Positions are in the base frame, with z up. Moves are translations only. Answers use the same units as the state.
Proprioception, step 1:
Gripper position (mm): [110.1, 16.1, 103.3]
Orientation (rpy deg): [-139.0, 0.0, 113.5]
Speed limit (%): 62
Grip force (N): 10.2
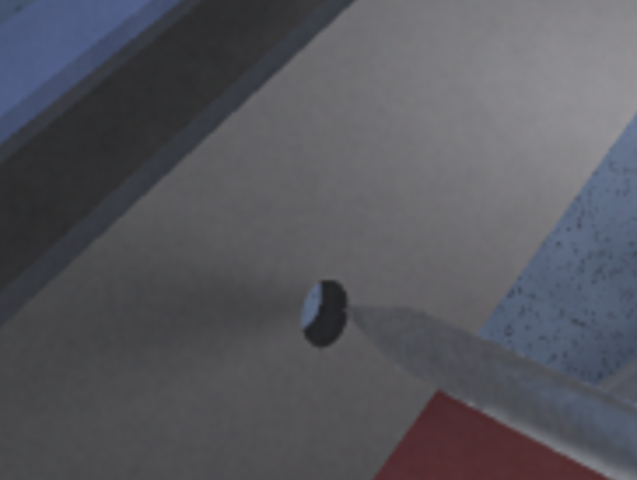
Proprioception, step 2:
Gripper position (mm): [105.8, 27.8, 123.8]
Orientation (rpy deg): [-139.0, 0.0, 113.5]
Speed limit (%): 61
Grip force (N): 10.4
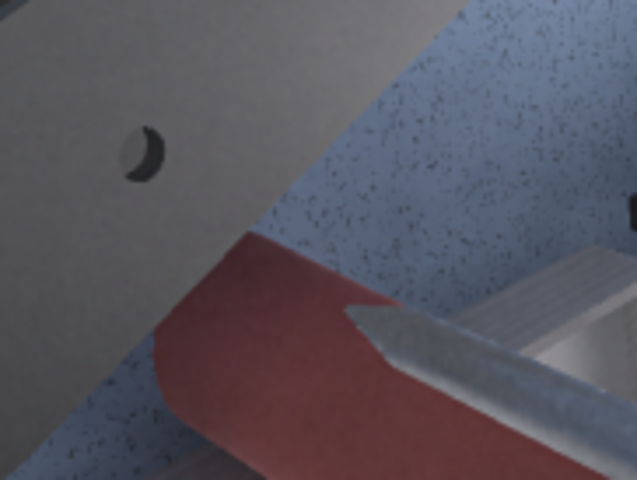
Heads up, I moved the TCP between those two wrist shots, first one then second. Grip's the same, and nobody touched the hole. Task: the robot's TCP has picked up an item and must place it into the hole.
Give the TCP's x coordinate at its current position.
105.8 mm
